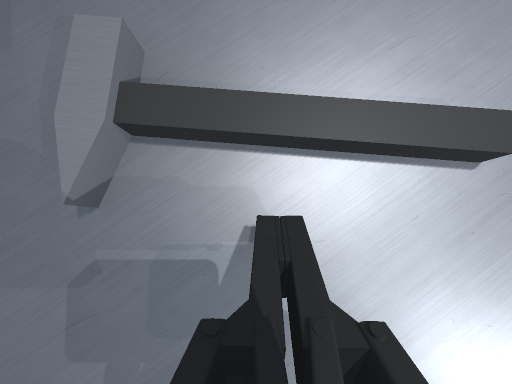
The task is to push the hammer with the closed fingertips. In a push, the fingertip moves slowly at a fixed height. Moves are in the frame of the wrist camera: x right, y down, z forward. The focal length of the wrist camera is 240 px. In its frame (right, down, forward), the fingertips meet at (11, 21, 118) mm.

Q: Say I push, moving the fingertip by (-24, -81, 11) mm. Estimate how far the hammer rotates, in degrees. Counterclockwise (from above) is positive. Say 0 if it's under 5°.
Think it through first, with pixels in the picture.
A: The push goes from (278, 234) to (232, 79).
In the picture, it goes mostly up.
The center of mass is at (126, 102).
The push's line passes right of the center of mass.
Pushing up, right of the center of mass, turns it counterclockwise.
Answer: 30
